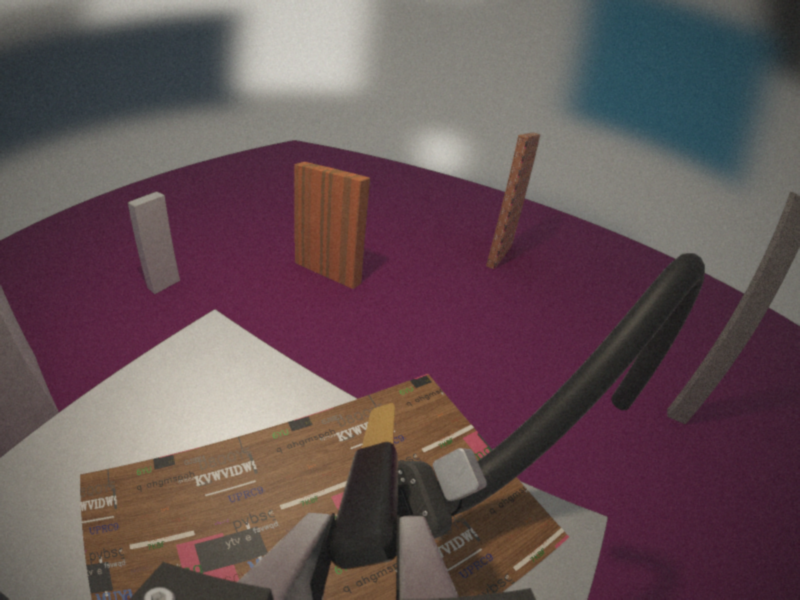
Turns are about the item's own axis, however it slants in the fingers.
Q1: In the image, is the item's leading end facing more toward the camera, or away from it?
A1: Away
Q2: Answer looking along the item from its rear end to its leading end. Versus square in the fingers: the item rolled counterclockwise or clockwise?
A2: Counterclockwise
